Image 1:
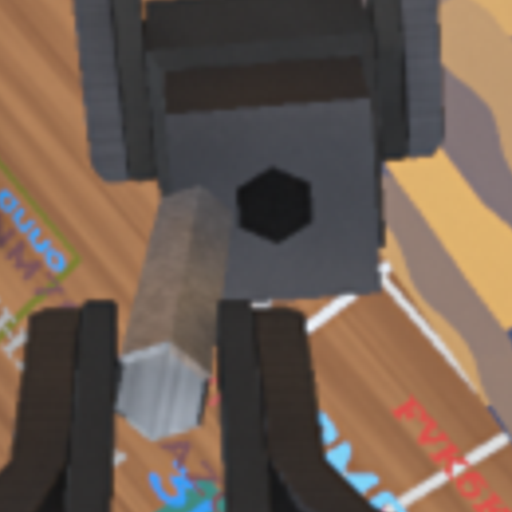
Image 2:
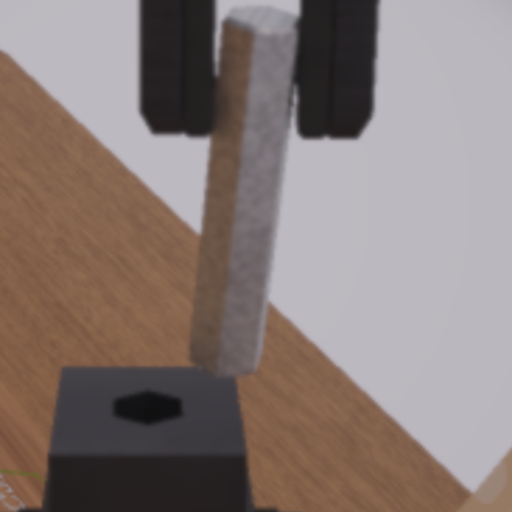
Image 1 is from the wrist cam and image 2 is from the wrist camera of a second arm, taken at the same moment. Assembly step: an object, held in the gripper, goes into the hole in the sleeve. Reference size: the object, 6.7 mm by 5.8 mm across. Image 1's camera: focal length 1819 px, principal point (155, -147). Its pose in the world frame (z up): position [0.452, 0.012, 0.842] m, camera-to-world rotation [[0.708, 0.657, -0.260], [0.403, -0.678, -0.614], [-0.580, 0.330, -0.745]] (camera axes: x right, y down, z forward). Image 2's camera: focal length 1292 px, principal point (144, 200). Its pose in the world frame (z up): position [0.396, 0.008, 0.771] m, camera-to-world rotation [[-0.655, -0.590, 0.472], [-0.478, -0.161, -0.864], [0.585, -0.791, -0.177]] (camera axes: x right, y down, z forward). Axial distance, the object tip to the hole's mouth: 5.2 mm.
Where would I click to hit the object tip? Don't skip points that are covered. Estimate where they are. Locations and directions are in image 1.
(193, 224)
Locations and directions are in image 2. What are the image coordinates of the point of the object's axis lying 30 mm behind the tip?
(262, 27)
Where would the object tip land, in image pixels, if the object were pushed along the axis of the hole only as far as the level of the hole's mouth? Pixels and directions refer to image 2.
(223, 415)
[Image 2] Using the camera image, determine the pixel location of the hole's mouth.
(147, 407)
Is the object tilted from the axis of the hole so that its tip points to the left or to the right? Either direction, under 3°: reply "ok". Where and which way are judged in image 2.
Left
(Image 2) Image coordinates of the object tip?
(224, 360)
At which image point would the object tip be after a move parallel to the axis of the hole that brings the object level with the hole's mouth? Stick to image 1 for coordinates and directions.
(192, 194)
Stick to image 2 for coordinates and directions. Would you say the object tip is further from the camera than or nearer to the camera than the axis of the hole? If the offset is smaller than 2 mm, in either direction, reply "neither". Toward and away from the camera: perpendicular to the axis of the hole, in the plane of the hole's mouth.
neither
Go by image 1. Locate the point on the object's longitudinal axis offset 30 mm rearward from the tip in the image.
(161, 388)
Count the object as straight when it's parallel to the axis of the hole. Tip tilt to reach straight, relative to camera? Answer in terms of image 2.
8.1° toward the camera.
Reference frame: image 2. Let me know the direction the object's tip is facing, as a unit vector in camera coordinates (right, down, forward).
[-0.07, 0.90, 0.42]
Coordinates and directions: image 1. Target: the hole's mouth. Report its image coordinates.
(275, 205)
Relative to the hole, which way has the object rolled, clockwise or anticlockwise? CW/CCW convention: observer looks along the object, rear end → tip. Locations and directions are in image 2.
Clockwise
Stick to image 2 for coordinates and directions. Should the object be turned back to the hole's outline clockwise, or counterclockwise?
counterclockwise
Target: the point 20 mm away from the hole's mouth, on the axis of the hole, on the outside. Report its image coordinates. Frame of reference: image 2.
(147, 191)
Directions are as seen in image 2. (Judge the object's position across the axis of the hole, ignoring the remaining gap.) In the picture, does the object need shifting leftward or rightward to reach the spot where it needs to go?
It needs shifting leftward.
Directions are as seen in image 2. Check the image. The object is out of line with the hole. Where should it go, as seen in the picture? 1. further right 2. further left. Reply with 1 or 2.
2
